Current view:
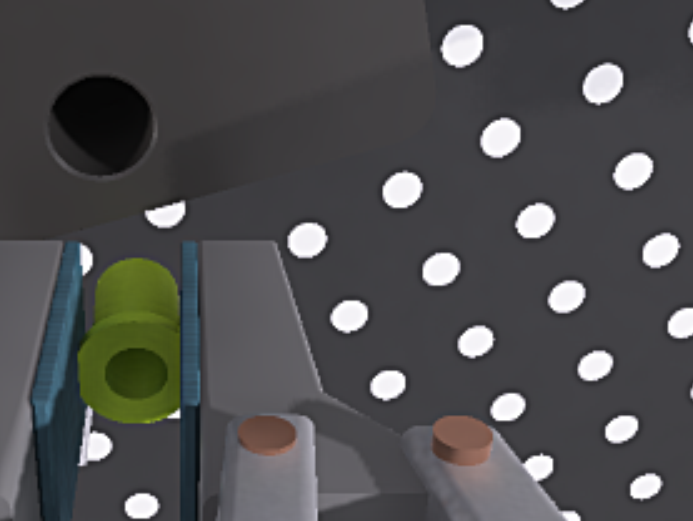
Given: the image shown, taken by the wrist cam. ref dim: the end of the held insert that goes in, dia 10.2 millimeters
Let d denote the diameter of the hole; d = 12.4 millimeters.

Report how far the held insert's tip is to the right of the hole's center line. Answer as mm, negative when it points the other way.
+2.3
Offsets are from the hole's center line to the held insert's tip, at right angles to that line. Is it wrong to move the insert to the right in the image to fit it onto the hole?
Yes
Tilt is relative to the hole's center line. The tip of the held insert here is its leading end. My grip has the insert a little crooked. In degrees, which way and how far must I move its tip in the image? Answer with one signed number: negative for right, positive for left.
3°
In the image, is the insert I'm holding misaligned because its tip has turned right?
Yes
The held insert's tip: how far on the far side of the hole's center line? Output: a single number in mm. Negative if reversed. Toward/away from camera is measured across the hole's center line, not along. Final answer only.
+19.8
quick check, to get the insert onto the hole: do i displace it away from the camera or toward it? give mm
toward the camera, 19.8 mm
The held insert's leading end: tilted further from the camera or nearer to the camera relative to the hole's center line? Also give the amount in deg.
0 deg
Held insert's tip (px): (136, 294)
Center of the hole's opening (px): (101, 128)
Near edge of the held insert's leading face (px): (133, 258)
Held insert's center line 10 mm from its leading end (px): (136, 339)
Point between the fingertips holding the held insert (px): (133, 320)
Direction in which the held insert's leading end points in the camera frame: [-0.04, -0.53, 0.85]
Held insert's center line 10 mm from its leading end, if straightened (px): (141, 338)
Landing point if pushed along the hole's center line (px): (134, 273)
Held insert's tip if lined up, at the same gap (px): (102, 145)
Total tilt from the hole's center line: 3 deg
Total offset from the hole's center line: 19.9 mm
